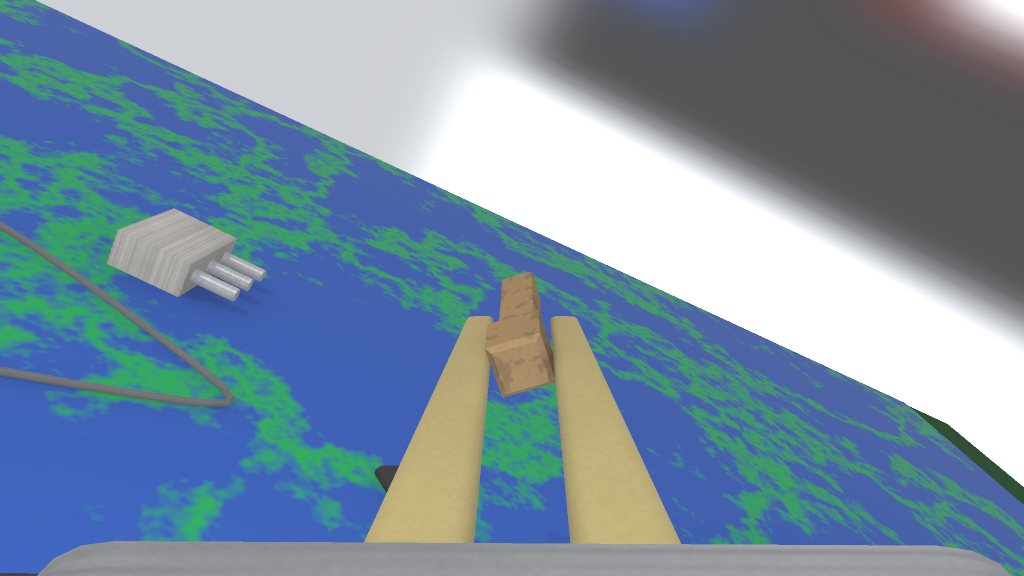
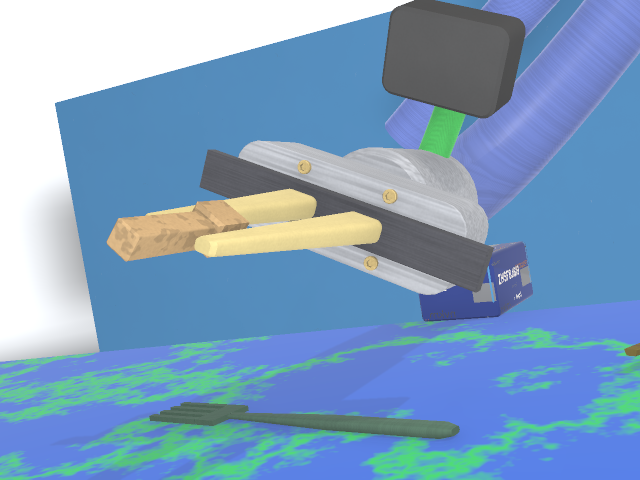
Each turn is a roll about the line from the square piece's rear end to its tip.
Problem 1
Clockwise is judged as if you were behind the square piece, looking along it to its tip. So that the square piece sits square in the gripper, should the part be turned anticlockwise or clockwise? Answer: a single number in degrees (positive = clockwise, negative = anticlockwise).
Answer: 17.4
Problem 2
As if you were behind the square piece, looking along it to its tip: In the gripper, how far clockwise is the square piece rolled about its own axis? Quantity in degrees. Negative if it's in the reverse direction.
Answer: -17.4
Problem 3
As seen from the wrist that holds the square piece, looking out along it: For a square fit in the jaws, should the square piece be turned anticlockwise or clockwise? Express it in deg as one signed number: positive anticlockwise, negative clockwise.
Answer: -17.4
